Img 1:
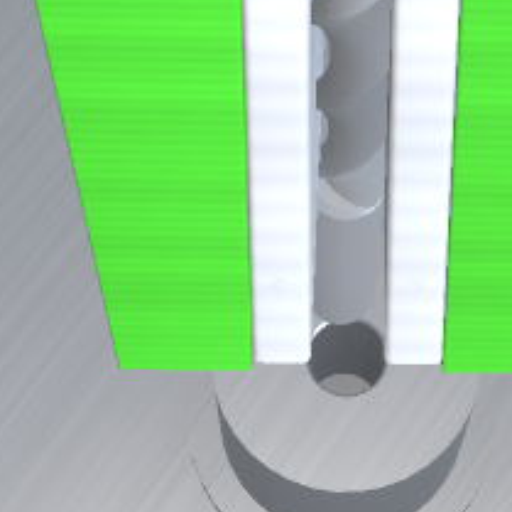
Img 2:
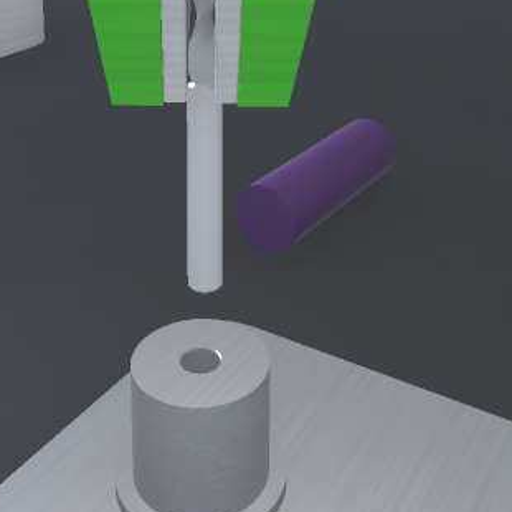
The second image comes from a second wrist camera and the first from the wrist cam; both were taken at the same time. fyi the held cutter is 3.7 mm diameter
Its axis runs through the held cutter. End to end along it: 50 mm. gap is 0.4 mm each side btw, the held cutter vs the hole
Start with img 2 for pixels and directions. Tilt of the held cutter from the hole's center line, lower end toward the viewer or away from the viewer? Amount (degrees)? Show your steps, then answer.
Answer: Lower end at [205, 286]
20 mm back along its center line: [204, 105]
If it were straight, that would be at [203, 109]
The difference has a component of 4.4 px away from the viewer
At about 3.25 px/mm, that's 4.4 / 3.25 = 1.4 mm
Its rear end leans asin(1.4 / 20) = 4° that way, so its lower end points toward the viewer
=> 4° toward
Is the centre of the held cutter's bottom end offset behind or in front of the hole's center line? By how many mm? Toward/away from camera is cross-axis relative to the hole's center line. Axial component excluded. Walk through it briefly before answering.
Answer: Img 2: lower end at [205, 286], hole at [200, 359]
Img 1: lower end at [340, 291], hole at [347, 355]
Let g be the gap along the axis, d the offset away from img 2's camera, and s the offset to the right in img 2
s ≈ 0.6 mm
In img 2 it looks 7.2 mm out along the axis: 0.82 g + 0.58 d = 7.2
In img 1 it looks 3.4 mm out along the axis: 0.26 g - 0.96 d - 0.06 s = 3.4
Solving: g = 9.5 mm, d = -1.0 mm
=> 1.0 mm in front
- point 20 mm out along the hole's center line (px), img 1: [354, 249]
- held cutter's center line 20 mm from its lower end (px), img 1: [345, 192]
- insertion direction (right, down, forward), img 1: [-0.07, 0.40, 0.91]
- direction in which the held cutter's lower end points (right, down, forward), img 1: [-0.06, 0.34, 0.94]
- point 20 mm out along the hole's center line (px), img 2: [199, 191]
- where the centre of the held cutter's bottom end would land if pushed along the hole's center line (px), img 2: [205, 365]
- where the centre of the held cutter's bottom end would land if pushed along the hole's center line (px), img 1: [337, 339]
